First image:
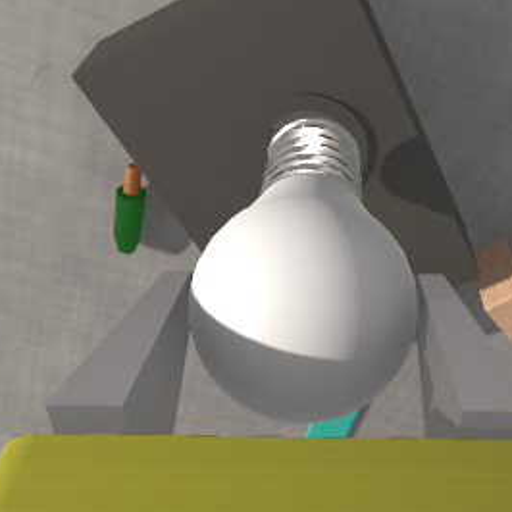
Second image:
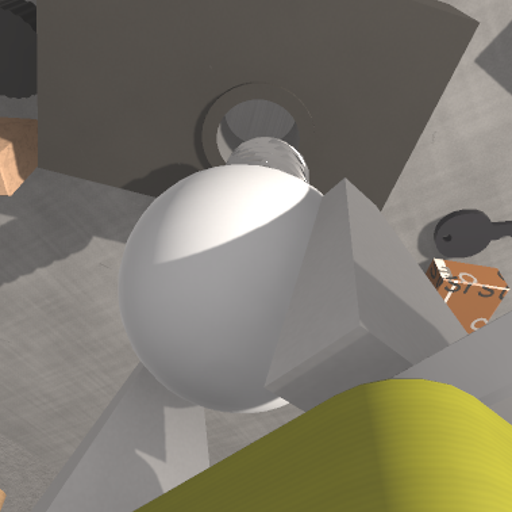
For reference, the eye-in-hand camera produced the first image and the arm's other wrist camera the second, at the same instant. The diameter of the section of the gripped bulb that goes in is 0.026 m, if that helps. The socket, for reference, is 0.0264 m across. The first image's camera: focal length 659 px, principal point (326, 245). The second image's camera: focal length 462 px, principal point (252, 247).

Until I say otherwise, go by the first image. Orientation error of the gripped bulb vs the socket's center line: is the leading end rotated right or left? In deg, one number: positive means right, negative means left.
+0.8

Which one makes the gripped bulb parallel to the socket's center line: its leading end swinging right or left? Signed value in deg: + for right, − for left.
-0.8

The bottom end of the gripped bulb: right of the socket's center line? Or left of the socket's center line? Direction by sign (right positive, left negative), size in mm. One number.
+2

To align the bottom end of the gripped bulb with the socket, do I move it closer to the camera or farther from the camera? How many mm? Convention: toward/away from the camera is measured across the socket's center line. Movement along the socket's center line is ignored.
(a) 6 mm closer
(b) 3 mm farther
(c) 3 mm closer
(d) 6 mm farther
d

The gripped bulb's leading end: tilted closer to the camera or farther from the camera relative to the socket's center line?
closer

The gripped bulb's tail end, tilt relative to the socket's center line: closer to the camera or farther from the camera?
farther
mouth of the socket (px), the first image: (307, 151)
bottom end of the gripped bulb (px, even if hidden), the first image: (314, 155)
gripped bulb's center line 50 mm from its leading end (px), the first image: (305, 287)
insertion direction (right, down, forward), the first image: [0.01, -0.59, 0.81]
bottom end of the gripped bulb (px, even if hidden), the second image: (266, 176)
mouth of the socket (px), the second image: (258, 140)
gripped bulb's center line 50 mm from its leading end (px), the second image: (245, 269)
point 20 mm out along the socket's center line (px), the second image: (255, 169)
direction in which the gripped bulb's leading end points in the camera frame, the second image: [0.11, -0.52, 0.84]
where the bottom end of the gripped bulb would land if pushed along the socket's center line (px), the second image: (267, 157)
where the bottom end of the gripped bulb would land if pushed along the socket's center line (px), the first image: (315, 133)
